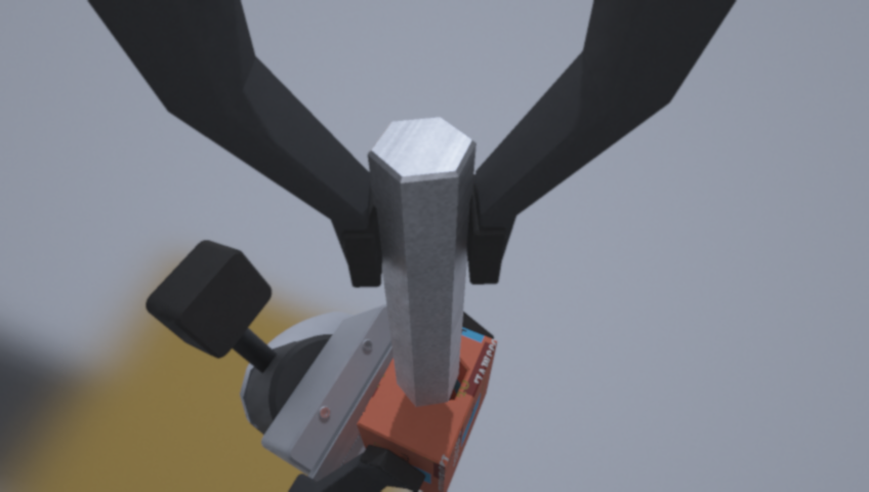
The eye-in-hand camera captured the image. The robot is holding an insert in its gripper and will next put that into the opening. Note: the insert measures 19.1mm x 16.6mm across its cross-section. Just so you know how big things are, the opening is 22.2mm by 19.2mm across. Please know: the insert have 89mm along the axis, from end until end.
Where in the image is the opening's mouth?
[434, 372]
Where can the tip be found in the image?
[427, 379]
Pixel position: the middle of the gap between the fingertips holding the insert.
[424, 256]
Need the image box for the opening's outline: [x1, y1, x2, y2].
[403, 345, 466, 402]
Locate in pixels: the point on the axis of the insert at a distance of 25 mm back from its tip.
[426, 338]
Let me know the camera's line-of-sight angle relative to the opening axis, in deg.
24
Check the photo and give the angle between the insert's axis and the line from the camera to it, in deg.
26
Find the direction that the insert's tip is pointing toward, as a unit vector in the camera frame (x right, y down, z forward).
[0.00, 0.66, 0.76]
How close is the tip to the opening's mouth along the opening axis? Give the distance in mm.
10.1 mm
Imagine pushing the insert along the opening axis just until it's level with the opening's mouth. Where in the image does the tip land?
[428, 392]
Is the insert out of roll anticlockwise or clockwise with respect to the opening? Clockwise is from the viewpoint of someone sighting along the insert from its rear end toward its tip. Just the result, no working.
Anticlockwise
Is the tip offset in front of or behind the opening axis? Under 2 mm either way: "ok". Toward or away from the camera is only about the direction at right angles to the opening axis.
In front
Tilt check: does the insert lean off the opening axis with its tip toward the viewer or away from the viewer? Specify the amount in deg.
2° toward
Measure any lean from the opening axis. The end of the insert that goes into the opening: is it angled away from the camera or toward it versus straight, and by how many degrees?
Toward the camera, 2°
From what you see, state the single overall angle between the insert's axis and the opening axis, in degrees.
2
